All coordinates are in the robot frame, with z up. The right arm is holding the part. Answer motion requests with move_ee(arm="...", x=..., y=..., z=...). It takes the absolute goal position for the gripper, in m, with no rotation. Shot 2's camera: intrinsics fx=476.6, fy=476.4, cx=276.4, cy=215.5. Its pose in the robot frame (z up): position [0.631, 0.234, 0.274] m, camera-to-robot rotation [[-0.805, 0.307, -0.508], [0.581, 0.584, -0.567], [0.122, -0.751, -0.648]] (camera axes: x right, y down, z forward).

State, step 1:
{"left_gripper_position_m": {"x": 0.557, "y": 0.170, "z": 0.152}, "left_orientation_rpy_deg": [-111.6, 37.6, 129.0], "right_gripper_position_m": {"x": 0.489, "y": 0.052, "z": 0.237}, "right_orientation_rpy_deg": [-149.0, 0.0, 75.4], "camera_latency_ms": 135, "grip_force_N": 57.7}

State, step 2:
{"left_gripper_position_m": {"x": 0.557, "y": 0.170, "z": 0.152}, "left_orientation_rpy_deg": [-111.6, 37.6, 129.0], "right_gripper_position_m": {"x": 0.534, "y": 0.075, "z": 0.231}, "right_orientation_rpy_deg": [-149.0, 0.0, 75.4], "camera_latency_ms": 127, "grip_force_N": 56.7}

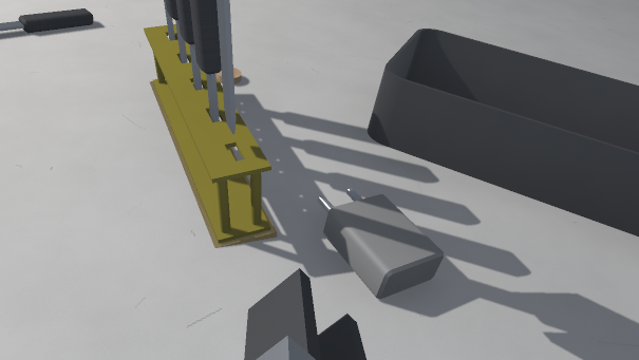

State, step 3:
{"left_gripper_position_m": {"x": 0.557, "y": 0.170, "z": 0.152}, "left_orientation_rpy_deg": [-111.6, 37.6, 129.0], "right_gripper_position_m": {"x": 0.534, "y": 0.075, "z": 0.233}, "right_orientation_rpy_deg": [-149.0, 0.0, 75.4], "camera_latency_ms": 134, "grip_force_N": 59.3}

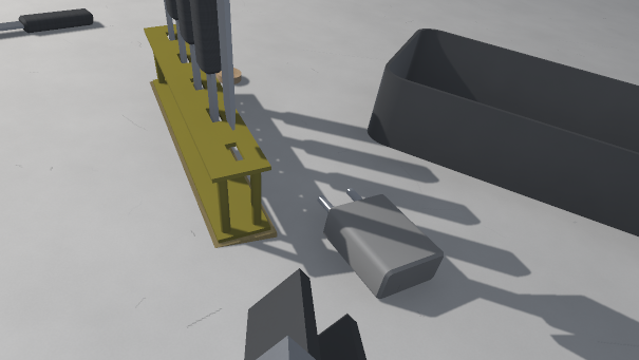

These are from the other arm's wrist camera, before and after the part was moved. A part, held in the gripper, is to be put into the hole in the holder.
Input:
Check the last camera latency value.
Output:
134 ms
